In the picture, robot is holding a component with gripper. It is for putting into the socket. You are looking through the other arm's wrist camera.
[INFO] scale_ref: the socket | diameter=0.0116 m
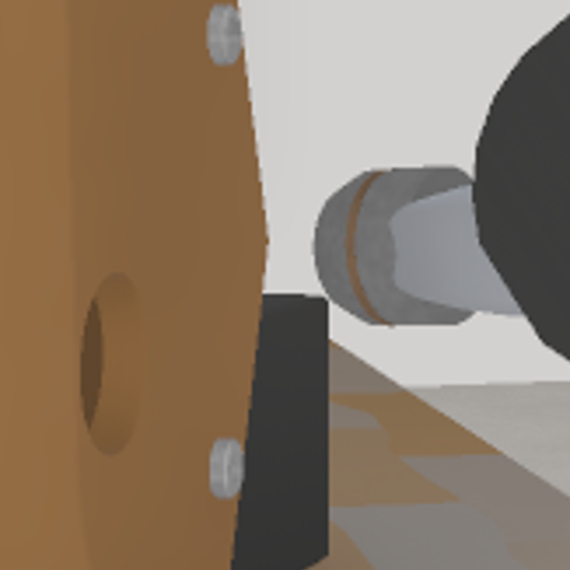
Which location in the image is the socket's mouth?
(115, 363)
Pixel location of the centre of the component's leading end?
(350, 249)
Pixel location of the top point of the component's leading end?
(349, 188)
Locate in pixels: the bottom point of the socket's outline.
(112, 455)
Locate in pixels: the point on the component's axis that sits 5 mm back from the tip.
(410, 246)
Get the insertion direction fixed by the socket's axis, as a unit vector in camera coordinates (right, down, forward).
[-0.98, -0.01, 0.22]
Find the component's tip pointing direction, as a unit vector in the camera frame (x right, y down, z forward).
[-0.83, 0.05, 0.55]
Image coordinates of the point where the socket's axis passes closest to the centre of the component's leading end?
(290, 368)
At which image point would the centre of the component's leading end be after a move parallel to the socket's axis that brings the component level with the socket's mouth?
(189, 246)
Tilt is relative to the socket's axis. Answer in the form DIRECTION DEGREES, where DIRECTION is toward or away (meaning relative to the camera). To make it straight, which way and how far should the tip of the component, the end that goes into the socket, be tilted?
toward 21
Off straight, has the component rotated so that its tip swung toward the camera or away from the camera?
Away from the camera
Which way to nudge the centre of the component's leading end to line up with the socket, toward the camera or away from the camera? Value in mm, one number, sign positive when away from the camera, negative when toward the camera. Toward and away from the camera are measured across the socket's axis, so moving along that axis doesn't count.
-13.5
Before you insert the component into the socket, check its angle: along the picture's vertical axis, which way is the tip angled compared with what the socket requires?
Down
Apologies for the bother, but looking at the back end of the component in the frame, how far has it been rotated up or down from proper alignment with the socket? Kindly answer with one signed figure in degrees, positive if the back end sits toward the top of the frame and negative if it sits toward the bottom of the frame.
+2°
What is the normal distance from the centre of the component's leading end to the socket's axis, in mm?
15.6
